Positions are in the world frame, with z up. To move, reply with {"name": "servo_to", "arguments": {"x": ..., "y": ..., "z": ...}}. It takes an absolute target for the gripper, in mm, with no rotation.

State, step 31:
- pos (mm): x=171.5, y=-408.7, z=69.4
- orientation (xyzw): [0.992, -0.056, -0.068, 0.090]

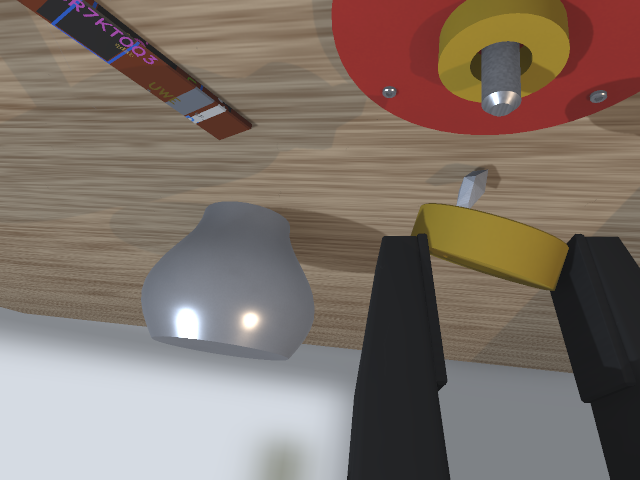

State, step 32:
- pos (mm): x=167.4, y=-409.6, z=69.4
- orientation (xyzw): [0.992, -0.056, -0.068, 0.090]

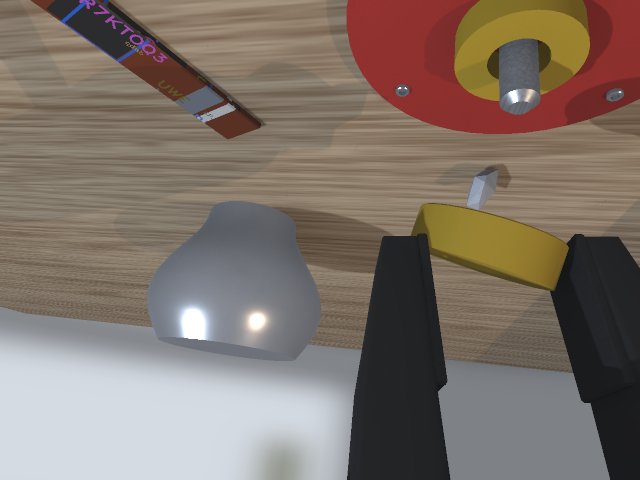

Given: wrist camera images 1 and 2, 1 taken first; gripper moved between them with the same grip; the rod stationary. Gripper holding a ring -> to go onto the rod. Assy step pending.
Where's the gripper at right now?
x=167.4, y=-409.6, z=69.4

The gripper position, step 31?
x=171.5, y=-408.7, z=69.4
